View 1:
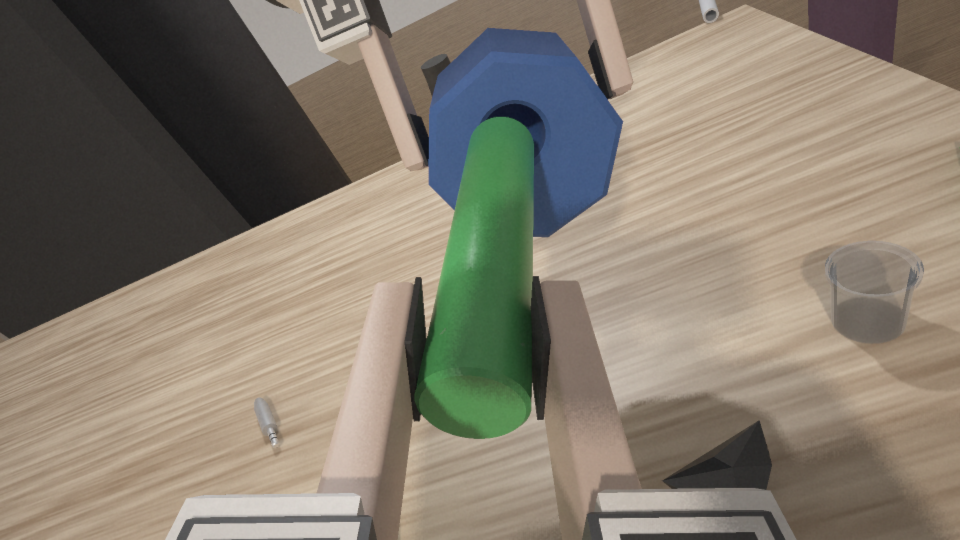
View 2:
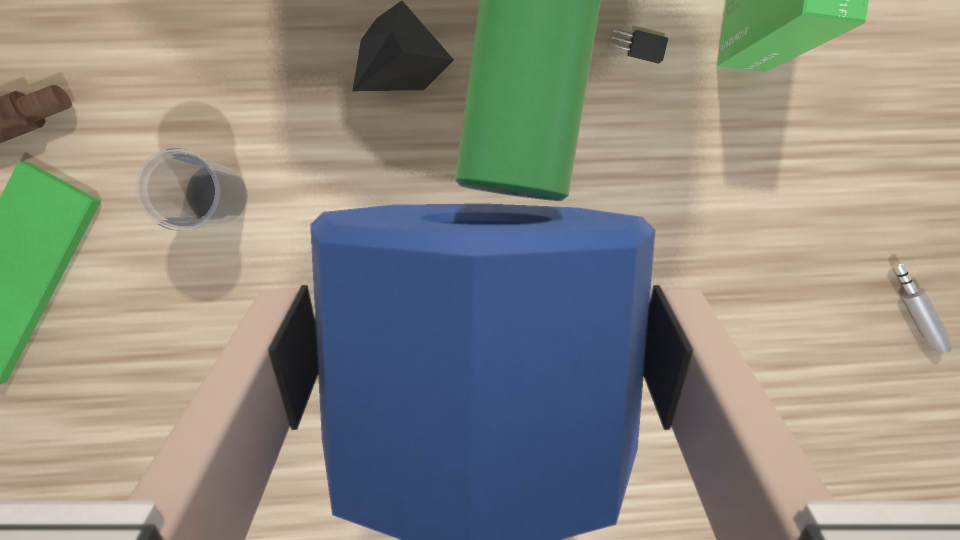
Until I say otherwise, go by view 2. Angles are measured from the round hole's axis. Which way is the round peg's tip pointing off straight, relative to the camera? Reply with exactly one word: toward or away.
toward

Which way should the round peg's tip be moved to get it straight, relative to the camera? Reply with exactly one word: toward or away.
away

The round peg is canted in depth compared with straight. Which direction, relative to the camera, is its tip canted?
Toward the camera

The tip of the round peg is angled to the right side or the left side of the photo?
It is angled to the left side.

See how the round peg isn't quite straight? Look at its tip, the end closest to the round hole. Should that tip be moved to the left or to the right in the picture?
Right

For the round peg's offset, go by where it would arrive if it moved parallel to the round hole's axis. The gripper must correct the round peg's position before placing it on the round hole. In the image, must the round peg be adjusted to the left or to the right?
To the left

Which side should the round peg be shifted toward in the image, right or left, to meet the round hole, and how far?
Left, 3.8 mm

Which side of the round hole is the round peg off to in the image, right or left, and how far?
Right, 3.8 mm
